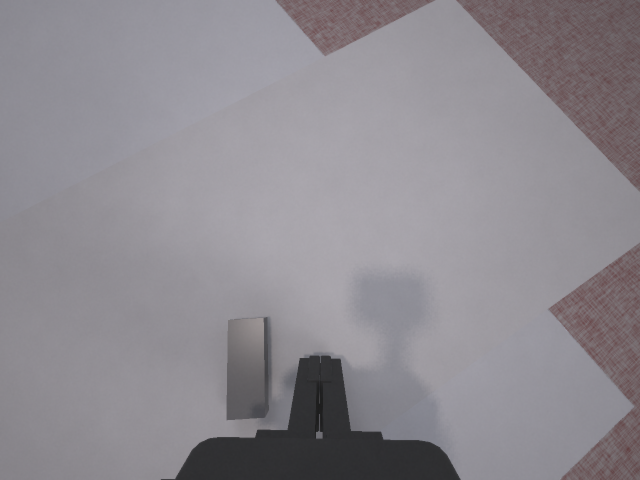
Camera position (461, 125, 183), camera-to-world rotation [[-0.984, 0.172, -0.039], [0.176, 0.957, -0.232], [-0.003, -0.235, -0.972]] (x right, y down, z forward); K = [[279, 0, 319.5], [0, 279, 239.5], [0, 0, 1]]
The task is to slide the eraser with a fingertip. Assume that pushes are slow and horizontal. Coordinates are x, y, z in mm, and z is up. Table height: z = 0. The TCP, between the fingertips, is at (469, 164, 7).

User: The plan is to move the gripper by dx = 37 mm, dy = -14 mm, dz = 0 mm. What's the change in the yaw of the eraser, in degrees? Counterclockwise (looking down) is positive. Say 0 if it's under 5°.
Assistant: 0

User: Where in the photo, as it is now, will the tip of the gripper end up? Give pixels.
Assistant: (253, 364)

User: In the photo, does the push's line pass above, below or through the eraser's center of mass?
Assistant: Through it
